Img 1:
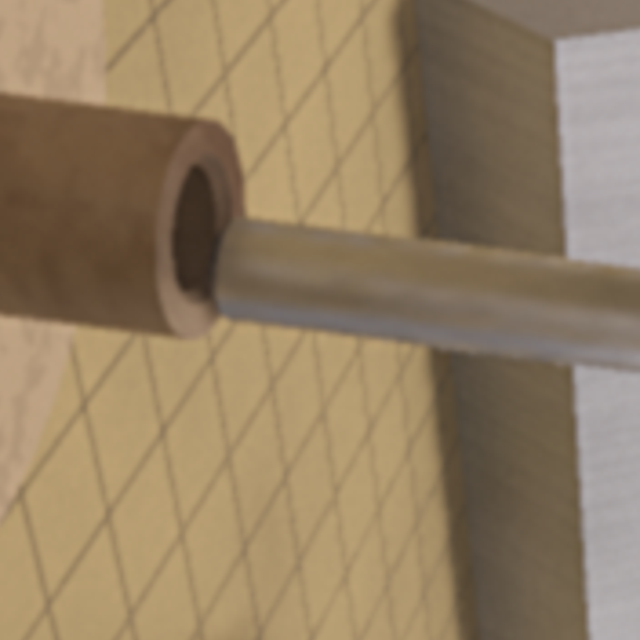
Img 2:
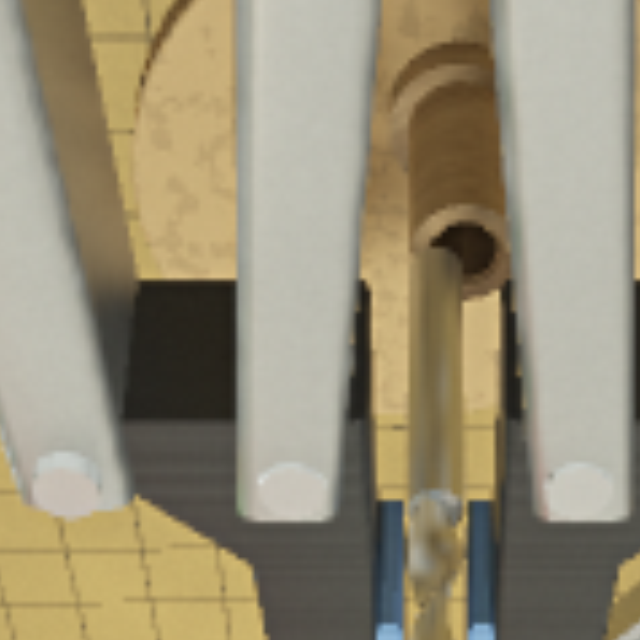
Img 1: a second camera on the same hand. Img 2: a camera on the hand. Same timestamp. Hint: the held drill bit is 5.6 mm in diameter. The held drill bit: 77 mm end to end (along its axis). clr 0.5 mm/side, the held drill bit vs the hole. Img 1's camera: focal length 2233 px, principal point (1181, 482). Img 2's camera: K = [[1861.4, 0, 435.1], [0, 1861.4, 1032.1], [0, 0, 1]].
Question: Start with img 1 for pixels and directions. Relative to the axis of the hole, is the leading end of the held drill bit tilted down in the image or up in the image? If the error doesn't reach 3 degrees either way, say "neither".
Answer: neither

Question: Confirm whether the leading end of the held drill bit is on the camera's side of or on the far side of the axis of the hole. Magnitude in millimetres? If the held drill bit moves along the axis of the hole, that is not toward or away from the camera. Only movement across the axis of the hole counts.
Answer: 2.8 mm to the far side

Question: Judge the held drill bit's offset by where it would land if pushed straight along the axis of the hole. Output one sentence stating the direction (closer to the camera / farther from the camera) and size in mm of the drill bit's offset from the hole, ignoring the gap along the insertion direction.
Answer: The drill bit is 2.8 mm farther from the camera.

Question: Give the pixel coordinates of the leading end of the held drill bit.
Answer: (224, 267)

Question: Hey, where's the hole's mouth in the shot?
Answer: (202, 230)

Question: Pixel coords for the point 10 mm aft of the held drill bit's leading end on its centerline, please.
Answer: (417, 292)

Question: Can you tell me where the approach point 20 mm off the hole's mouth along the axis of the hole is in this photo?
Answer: (593, 279)

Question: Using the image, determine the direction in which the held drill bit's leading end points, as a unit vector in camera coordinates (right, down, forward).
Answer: [-0.99, -0.12, -0.08]

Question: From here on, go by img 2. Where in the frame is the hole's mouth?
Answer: (465, 253)

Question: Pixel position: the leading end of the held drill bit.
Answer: (435, 266)

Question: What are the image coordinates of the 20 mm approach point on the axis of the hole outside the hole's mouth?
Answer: (471, 388)

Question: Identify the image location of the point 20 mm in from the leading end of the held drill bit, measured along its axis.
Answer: (435, 405)

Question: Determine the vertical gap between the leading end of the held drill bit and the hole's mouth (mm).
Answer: 0.2

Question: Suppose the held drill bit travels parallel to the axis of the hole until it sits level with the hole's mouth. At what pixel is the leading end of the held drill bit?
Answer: (435, 264)

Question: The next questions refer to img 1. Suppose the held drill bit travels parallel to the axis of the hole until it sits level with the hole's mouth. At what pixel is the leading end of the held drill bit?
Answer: (220, 266)

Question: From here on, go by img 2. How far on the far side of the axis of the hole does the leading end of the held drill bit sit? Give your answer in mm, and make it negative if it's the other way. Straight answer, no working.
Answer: +1.1

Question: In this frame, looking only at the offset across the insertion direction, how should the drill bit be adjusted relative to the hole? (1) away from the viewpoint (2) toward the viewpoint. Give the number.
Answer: 2
